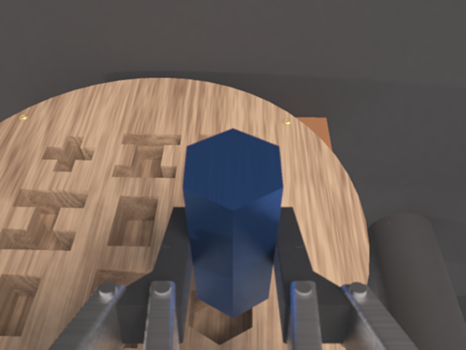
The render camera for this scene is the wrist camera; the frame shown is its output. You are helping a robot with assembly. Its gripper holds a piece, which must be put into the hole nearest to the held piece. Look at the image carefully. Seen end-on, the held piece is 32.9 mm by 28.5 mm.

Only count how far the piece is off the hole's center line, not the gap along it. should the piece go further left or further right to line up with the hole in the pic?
further left
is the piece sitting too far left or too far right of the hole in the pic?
too far right
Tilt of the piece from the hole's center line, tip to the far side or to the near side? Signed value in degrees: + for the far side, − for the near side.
0
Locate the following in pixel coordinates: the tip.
(233, 279)
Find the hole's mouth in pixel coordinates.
(221, 308)
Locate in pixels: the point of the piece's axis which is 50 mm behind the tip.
(233, 205)
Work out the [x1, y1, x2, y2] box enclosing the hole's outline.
[188, 277, 252, 343]
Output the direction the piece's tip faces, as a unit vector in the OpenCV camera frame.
[0.00, 0.67, 0.75]
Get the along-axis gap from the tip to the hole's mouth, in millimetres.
27.1 mm
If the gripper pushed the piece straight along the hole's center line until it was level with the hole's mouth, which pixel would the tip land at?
(233, 308)
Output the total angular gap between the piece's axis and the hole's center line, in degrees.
0°
